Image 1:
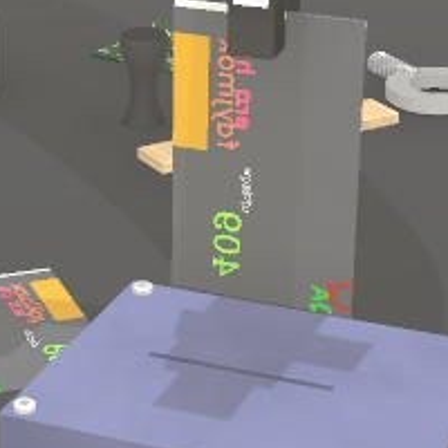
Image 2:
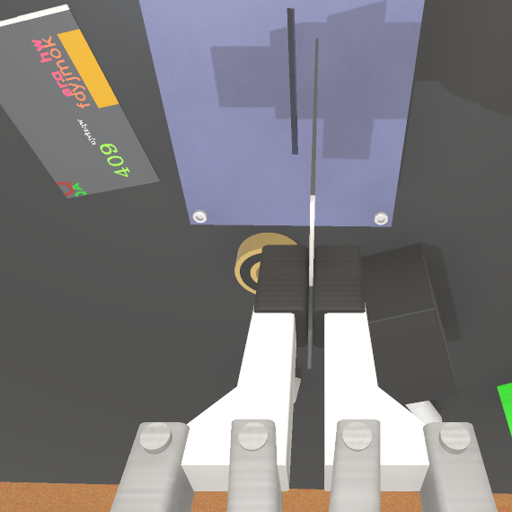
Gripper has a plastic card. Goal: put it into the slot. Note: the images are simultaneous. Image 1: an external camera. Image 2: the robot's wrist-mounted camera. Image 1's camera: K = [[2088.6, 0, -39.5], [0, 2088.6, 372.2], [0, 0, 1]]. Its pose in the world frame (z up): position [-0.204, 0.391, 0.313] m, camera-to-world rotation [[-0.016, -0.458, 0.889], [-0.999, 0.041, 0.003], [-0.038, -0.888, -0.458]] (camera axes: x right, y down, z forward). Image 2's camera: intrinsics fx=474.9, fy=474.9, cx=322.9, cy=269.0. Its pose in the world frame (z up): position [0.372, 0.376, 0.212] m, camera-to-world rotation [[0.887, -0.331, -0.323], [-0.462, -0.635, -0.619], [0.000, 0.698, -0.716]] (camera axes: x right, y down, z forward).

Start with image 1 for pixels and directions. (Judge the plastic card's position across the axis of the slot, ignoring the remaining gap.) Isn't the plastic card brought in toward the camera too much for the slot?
No

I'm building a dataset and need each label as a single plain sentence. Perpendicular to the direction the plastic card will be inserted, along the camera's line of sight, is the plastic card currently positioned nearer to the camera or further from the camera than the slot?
It is positioned further from the camera.

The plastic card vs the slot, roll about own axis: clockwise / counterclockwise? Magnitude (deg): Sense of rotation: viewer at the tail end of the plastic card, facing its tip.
1° clockwise

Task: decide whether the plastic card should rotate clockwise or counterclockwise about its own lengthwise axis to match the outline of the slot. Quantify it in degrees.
1° counterclockwise

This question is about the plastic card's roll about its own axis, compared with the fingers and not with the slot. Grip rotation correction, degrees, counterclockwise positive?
+2°

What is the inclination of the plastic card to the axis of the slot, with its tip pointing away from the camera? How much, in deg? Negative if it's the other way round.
0

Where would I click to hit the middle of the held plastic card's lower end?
[259, 301]

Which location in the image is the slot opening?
[239, 371]

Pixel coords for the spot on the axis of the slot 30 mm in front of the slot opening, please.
[242, 275]

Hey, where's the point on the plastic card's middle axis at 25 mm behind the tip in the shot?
[262, 220]

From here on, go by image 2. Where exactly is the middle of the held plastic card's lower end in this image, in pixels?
[315, 118]

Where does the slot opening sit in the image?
[293, 89]

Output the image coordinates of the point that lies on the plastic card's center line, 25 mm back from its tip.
[314, 156]

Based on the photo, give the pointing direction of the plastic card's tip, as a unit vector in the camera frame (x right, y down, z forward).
[0.00, -0.70, 0.72]

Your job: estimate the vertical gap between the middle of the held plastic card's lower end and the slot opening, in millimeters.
19

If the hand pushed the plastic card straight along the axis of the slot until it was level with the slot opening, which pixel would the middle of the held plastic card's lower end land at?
[315, 95]

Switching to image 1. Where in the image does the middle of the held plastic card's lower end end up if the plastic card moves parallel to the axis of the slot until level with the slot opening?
[257, 359]
